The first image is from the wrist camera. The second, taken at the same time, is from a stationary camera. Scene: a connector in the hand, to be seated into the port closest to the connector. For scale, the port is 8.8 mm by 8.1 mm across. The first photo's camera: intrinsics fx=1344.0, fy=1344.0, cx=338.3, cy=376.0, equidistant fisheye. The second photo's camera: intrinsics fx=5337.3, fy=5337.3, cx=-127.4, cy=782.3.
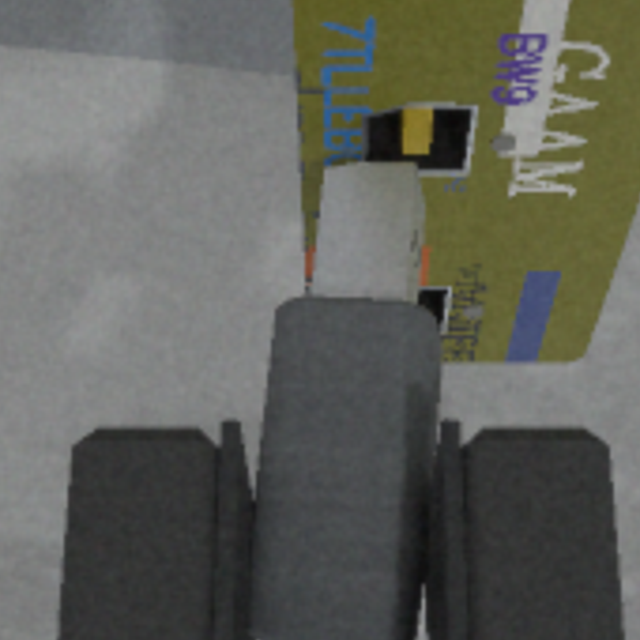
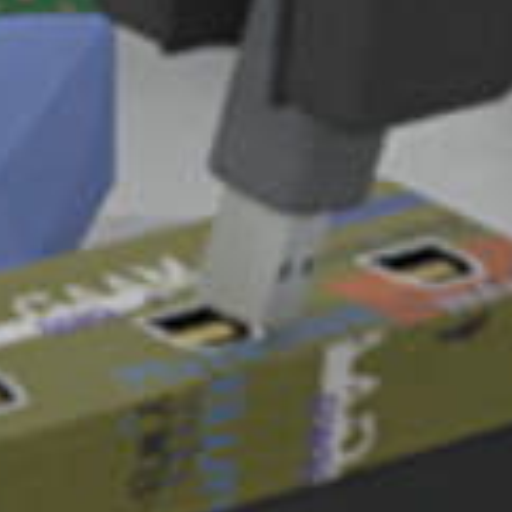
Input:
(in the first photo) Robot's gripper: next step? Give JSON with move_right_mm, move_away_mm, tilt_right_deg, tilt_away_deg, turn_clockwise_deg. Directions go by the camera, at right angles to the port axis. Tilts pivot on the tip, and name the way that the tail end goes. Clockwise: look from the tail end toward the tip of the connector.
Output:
{"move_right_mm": 3.4, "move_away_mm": -2.1, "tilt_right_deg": 6, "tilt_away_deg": -9, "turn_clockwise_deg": 8}

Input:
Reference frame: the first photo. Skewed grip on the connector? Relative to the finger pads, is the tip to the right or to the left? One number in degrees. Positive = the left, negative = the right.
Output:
-5
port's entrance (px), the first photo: (417, 140)
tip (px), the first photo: (375, 182)
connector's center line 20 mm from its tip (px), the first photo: (352, 426)
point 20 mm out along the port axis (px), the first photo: (425, 368)
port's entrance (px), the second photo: (204, 327)
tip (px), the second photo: (249, 308)
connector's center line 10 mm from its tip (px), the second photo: (279, 208)
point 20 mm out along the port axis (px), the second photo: (224, 120)
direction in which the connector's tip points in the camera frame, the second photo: [-0.24, 0.86, 0.44]
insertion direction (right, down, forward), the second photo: [-0.06, 0.88, 0.48]
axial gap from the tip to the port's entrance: 2.5 mm
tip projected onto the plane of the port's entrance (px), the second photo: (246, 334)
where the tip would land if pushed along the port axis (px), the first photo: (375, 156)
